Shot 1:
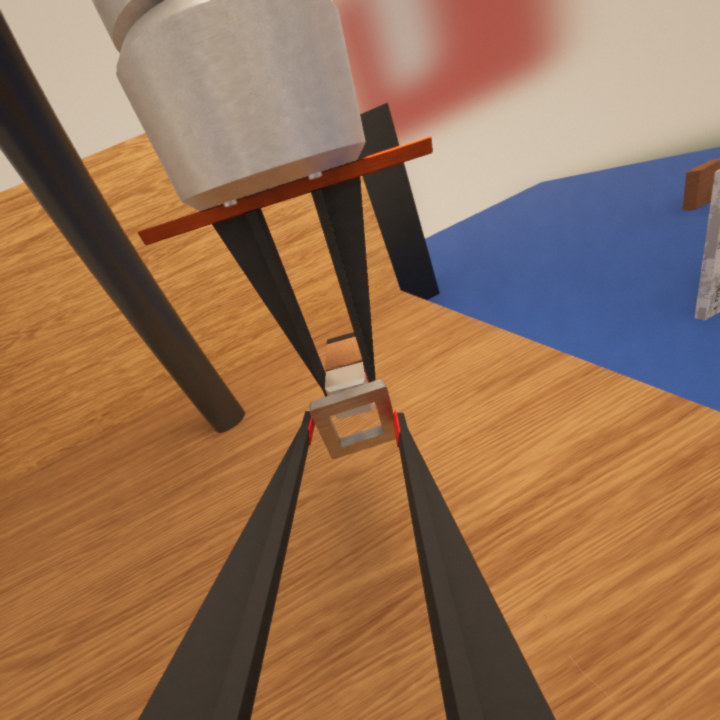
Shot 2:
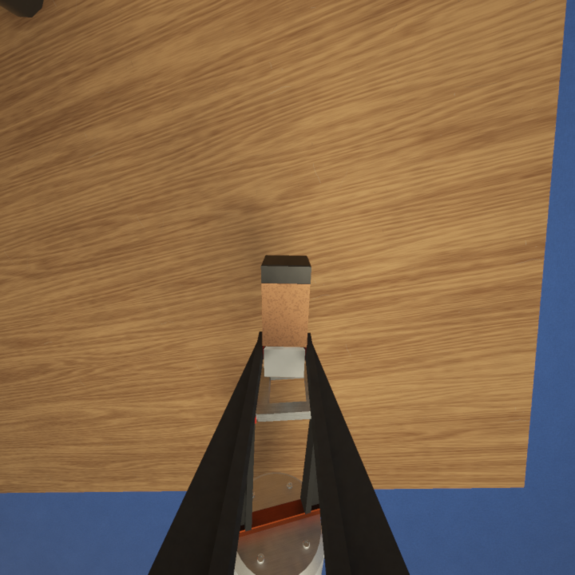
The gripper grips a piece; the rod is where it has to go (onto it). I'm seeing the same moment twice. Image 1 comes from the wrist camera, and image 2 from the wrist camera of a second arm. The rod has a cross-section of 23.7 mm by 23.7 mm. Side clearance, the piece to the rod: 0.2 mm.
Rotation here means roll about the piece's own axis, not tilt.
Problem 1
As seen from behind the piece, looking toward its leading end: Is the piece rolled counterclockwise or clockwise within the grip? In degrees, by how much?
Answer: 15 degrees counterclockwise
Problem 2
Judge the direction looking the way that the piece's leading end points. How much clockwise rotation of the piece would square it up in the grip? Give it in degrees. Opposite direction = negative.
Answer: +15
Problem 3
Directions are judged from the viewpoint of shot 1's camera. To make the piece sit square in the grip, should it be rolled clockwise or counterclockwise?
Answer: clockwise
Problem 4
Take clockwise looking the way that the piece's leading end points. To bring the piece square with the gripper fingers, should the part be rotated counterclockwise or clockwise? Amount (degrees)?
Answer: 15 degrees clockwise
